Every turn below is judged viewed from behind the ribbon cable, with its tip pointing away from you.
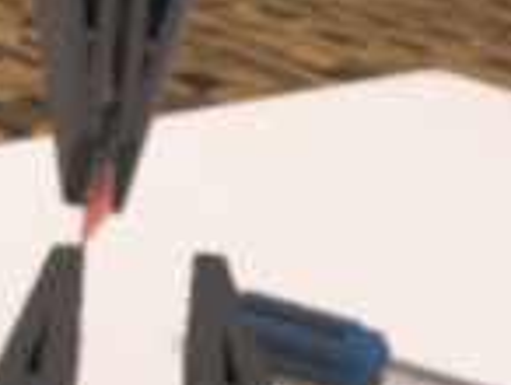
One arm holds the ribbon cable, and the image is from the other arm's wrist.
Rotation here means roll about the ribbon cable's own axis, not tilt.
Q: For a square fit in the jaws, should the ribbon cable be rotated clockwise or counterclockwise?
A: Clockwise
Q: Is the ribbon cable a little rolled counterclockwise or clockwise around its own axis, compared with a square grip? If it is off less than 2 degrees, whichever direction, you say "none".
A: Counterclockwise
